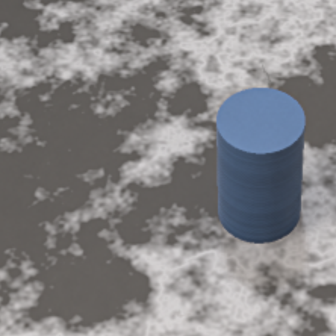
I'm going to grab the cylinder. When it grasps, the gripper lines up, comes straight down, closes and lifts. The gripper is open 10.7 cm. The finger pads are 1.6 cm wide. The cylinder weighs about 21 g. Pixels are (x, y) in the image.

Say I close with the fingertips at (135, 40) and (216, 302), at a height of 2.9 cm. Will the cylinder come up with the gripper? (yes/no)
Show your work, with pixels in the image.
Way in: clear.
Between the pads: nothing. They close 0.5 cm to the side of it.
Answer: no
